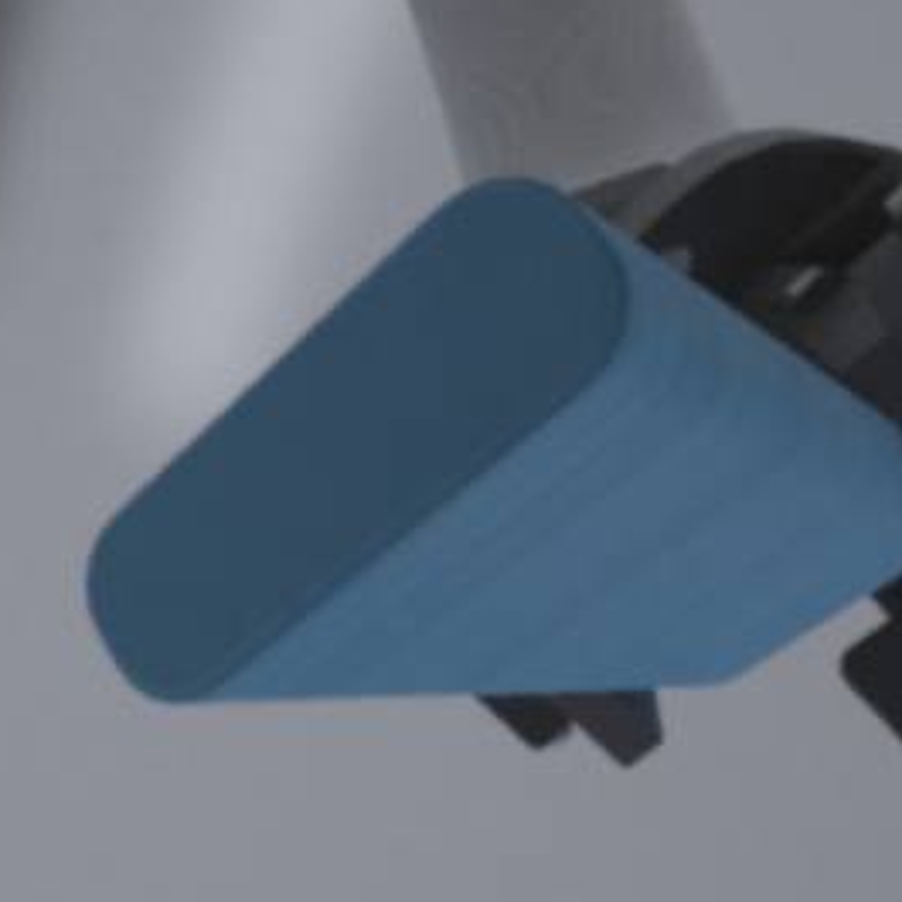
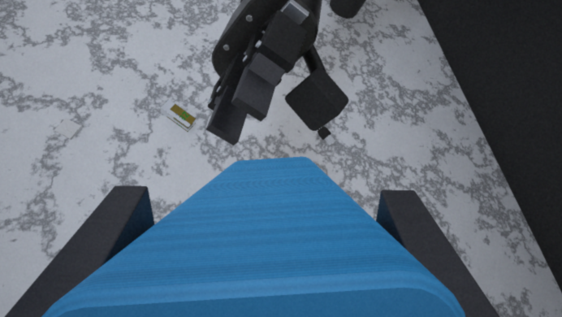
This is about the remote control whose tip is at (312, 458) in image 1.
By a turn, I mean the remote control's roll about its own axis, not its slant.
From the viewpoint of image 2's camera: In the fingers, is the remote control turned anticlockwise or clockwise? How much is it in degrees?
4° anticlockwise

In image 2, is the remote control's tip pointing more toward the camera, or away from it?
away

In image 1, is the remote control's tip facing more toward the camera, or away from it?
toward

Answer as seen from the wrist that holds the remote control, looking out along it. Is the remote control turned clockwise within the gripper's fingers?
no
